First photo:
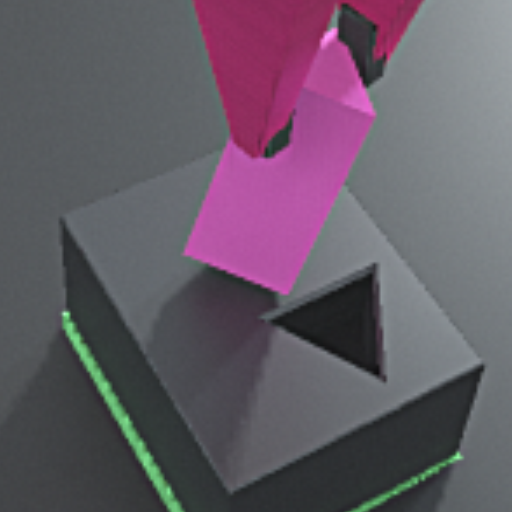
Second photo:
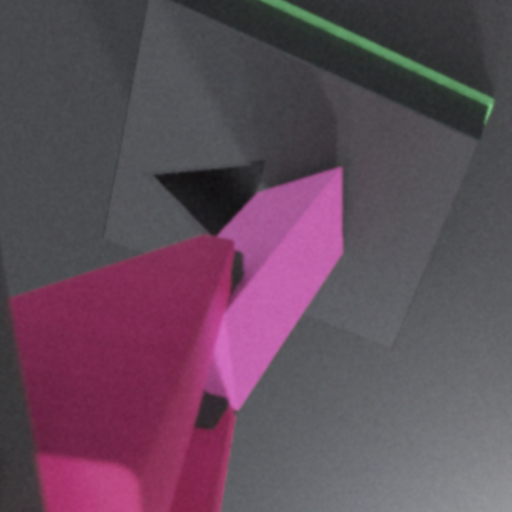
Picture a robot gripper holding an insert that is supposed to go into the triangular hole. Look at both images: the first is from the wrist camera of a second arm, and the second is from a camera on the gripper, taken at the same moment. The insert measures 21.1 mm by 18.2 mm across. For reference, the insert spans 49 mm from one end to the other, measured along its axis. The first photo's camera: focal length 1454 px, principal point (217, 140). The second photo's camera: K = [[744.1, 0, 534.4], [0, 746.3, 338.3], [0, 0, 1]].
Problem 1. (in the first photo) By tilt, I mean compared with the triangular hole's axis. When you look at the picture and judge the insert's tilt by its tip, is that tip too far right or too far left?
The tip is too far left.
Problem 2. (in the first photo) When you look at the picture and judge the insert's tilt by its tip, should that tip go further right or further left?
The tip should go further right.
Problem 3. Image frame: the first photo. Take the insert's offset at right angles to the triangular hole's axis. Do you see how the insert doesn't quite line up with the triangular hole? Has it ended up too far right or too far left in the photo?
It's ended up too far left.
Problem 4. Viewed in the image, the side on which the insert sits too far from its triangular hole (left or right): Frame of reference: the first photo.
Left
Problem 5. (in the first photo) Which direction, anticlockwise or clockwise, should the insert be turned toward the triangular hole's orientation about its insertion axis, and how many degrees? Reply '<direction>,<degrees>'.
clockwise,14
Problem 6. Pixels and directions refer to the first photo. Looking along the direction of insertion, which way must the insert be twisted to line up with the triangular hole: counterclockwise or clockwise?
clockwise
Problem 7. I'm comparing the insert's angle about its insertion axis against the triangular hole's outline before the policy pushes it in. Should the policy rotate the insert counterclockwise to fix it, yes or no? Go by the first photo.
No.
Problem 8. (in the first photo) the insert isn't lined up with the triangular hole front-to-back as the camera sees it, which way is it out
back, away from the camera
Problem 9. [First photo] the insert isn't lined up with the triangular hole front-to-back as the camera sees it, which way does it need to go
forward, toward the camera
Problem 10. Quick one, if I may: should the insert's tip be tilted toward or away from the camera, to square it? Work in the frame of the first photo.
Away
